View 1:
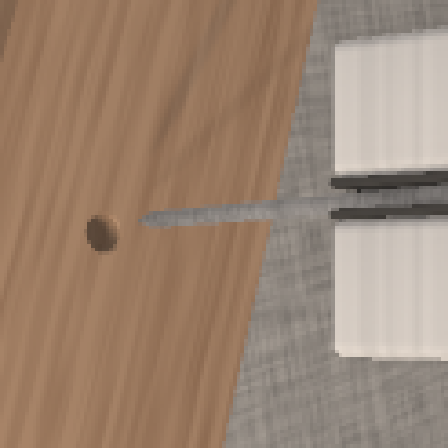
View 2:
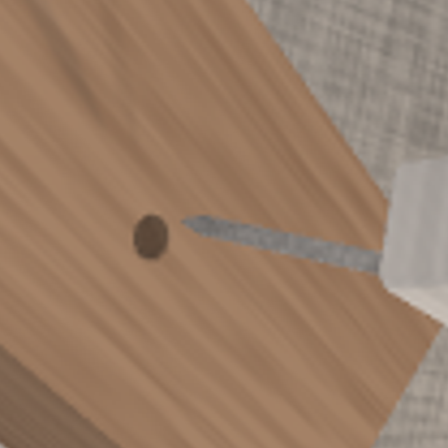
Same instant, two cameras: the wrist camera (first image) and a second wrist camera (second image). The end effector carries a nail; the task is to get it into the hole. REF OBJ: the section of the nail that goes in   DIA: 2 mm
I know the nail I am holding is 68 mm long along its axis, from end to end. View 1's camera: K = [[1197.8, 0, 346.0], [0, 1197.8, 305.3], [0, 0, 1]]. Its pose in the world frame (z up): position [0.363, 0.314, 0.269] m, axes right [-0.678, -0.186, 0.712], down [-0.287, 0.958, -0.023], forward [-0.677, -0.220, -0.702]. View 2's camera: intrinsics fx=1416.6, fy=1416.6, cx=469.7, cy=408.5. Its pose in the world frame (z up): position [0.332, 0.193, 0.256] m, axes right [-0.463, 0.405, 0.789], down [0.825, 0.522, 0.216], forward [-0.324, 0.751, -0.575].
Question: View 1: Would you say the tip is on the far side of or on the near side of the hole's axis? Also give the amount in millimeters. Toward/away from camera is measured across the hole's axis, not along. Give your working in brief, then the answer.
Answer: View 1: tip at (138, 220), hole at (103, 232)
View 2: tip at (181, 220), hole at (152, 236)
Let g be the gap along the axis, d the offset away from view 1's camera, and s the offset downward in view 1
s ≈ -0.9 mm
In view 1 it looks 4.3 mm out along the axis: 0.56 g + 0.83 d = 4.3
In view 2 it looks -2.2 mm across the axis (down is positive): -1.0 d + 0.06 s = -2.2
Solving: g = 4.5 mm, d = 2.1 mm
=> 2.1 mm to the far side
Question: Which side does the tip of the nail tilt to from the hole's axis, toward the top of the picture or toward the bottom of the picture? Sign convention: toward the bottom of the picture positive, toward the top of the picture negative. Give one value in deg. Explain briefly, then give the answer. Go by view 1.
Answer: Tip at (138, 220)
30 mm back along its center line: (308, 206)
If it were straight, that would be at (308, 199)
The difference has a component of 6.6 px toward the bottom of the picture
At about 9.6 px/mm, that's 6.6 / 9.6 = 0.7 mm
Its tail end leans asin(0.7 / 30) = 1° that way, so its tip points toward the top of the picture
=> -1
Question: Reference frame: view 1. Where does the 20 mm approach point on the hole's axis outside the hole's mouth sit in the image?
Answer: (205, 221)
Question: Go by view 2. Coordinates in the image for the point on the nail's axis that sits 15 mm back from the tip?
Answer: (291, 244)
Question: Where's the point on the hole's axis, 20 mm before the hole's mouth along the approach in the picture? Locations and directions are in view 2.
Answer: (293, 267)
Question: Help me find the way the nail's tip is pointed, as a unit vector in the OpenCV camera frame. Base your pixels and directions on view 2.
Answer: [-0.80, -0.22, 0.56]
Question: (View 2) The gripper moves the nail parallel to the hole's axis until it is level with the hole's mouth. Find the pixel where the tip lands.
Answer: (150, 214)
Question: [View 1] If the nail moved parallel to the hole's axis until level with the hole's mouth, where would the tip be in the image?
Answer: (117, 223)
